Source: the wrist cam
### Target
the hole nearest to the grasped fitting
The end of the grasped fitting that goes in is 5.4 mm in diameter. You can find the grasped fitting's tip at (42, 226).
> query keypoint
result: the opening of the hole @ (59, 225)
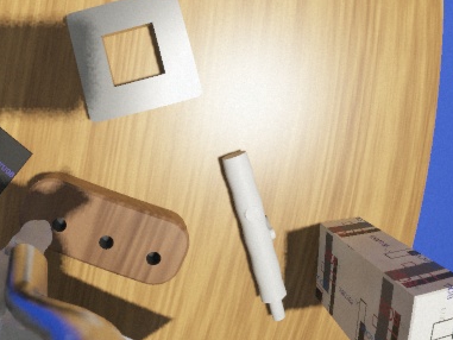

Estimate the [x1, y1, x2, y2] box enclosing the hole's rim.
[52, 218, 66, 231]
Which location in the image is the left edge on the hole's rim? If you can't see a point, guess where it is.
(52, 224)
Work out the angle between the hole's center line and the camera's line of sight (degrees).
18 deg
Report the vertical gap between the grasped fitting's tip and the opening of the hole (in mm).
17 mm
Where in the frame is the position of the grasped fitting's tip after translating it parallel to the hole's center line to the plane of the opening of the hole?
(51, 215)
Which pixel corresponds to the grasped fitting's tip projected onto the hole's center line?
(51, 237)
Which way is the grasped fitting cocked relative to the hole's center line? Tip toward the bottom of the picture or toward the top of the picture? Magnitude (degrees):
Up, 1 deg
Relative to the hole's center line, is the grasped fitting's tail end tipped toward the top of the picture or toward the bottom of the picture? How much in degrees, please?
Down, 1 deg
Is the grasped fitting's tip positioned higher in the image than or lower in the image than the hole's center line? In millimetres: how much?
Higher, 4 mm
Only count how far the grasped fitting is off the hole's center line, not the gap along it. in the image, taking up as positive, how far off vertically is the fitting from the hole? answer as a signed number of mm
+4 mm
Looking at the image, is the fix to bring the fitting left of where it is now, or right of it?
The fix is to bring it right.
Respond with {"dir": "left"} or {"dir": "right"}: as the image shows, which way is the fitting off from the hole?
{"dir": "left"}
